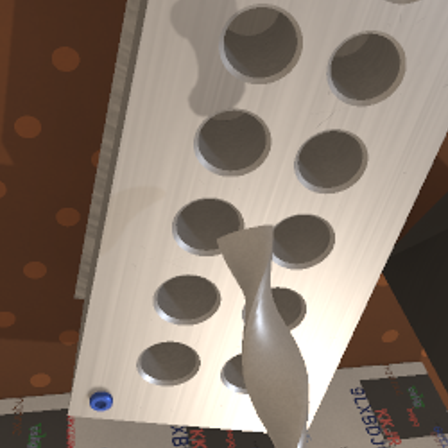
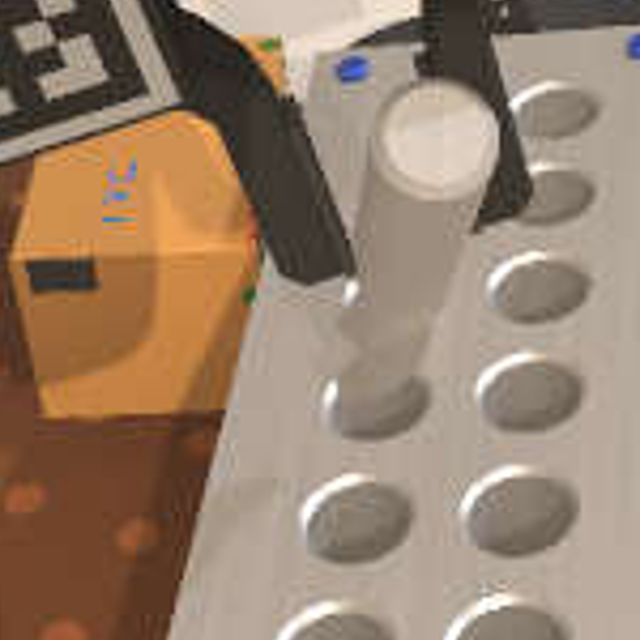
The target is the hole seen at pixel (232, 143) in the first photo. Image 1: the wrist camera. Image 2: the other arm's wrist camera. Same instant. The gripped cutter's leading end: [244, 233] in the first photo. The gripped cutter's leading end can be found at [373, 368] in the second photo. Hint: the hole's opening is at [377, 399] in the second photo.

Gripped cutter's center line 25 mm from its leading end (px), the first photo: [284, 414]
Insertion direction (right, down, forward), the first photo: [-0.12, -0.55, 0.83]
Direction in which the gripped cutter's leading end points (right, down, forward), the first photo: [-0.22, -0.92, 0.32]
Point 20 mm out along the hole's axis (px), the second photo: [339, 251]
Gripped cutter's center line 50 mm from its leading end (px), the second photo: [413, 221]
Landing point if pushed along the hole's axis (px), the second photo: [395, 453]
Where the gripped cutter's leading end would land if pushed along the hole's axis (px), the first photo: [237, 188]
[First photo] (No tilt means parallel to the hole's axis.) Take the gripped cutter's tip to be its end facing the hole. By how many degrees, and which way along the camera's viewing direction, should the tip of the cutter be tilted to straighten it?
37° away from the camera
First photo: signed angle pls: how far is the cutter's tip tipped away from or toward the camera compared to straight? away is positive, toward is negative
-37°
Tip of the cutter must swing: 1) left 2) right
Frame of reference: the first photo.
2
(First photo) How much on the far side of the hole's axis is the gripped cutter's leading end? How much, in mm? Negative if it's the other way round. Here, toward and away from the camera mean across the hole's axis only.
8.0
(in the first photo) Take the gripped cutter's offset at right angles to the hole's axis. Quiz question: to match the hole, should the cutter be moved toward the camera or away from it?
Toward it
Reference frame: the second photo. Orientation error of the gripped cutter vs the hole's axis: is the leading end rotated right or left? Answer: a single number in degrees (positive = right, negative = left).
-6
